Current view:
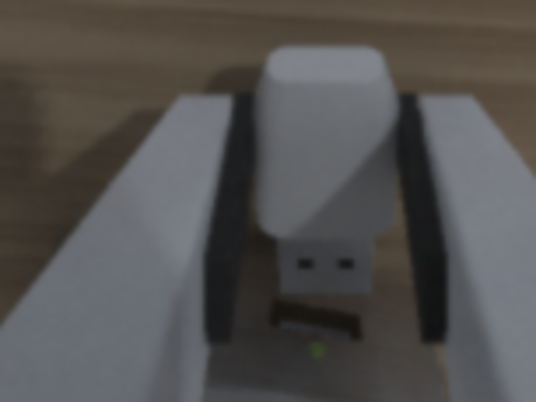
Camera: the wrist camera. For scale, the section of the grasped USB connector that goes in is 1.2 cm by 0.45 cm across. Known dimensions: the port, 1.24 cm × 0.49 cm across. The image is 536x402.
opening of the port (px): (316, 320)
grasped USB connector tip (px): (325, 281)
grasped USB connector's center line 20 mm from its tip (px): (325, 166)
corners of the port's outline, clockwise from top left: (270, 298), (360, 314), (362, 342), (270, 326)
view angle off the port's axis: 49 degrees
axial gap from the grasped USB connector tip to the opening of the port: 5.5 mm
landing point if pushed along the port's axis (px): (315, 314)

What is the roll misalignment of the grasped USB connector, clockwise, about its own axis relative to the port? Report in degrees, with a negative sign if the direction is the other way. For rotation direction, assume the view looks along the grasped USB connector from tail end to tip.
1

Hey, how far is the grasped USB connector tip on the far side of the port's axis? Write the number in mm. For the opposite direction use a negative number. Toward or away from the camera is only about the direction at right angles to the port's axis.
1.1

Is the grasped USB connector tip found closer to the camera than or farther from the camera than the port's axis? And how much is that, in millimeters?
1.1 mm farther

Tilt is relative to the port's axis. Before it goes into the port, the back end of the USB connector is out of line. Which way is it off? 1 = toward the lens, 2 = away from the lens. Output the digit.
1

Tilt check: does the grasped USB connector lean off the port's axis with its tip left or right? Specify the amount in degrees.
12 degrees right

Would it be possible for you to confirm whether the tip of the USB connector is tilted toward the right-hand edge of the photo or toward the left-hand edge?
It is tilted toward the right-hand edge.
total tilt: 16 degrees
